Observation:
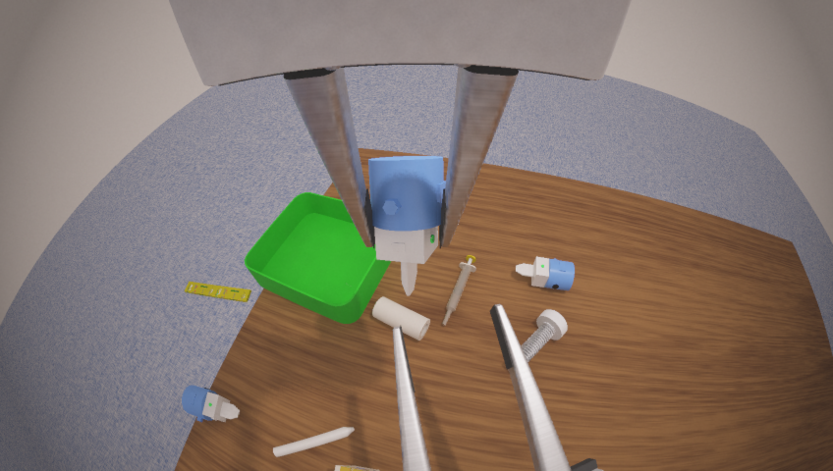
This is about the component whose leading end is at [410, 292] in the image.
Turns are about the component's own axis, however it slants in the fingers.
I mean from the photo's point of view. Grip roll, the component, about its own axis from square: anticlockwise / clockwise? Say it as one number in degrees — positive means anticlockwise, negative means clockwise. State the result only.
-17
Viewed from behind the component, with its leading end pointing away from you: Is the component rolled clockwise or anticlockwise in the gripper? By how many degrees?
17 deg clockwise
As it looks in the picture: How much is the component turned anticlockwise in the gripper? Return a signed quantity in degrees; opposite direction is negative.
-17
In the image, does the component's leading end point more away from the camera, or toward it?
away
